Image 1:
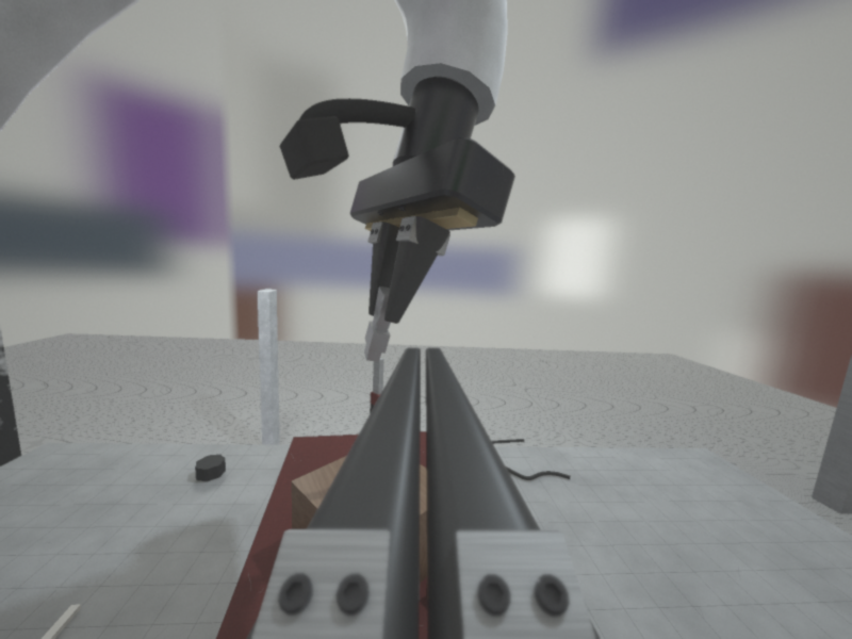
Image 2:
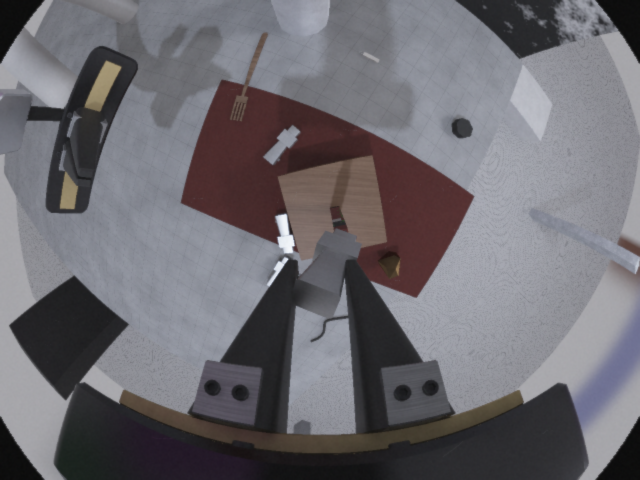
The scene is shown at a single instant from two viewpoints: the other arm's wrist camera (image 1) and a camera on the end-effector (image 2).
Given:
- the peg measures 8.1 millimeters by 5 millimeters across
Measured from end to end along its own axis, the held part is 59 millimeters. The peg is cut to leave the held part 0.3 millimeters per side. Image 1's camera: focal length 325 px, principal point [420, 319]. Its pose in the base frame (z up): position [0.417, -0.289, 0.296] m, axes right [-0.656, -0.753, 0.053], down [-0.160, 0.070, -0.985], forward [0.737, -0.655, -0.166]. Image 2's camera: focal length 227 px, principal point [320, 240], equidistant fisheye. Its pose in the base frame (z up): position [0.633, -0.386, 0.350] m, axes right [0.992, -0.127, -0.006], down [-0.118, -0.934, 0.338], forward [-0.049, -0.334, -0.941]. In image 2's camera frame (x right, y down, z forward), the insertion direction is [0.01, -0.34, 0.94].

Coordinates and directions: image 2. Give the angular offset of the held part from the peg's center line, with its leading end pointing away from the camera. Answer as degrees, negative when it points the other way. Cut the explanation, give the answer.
-1
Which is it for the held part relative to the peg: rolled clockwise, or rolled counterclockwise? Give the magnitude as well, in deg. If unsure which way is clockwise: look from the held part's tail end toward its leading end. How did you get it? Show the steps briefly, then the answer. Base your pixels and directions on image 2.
Across its leading end, its midline runs from [333, 235] to [354, 243]
Matched to the peg, that would run from [332, 240] to [355, 238]
So it's rolled about 28° clockwise
=> 28 deg clockwise
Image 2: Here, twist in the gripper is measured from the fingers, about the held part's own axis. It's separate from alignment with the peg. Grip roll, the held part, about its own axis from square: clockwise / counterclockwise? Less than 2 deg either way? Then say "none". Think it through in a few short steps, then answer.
Across its leading end, its midline runs from [333, 235] to [354, 243]
Square in the fingers, that would run from [332, 238] to [355, 241]
So it's rolled about 14° clockwise
=> Clockwise
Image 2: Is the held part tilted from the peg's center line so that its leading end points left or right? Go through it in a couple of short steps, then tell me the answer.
Leading end at [343, 239]
50 mm back along its center line: [320, 287]
If it were straight, that would be at [354, 279]
The difference has a component of 35.1 px left
At about 2.33 px/mm, that's 35.1 / 2.33 = 15.1 mm
Its tail end leans asin(15.1 / 50) = 18° that way, so its leading end points right
=> Right
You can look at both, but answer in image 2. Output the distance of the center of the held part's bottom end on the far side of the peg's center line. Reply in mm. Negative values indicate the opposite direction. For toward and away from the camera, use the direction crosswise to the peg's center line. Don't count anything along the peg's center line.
-8.0
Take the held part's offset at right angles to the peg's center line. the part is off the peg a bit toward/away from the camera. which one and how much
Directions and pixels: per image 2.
toward, 8.0 mm
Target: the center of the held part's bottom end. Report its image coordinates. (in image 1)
[371, 356]
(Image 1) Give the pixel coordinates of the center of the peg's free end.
[378, 358]
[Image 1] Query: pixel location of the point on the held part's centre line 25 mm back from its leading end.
[378, 330]
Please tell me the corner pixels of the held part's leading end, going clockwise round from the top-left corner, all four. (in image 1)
[363, 351], [376, 353], [379, 362], [366, 360]
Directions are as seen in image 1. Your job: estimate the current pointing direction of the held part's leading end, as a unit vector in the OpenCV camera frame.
[-0.29, 0.90, 0.33]
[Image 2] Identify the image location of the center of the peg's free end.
[345, 249]
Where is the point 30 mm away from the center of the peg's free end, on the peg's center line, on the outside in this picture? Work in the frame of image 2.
[351, 271]
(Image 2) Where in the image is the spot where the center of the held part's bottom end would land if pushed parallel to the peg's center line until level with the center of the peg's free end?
[343, 238]
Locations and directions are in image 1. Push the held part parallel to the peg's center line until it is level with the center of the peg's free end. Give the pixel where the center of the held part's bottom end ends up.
[371, 359]
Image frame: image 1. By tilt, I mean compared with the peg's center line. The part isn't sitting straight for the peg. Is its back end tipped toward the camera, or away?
Toward
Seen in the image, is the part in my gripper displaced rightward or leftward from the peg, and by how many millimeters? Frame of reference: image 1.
Leftward, 6.2 mm
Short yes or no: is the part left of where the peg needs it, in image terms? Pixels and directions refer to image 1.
Yes
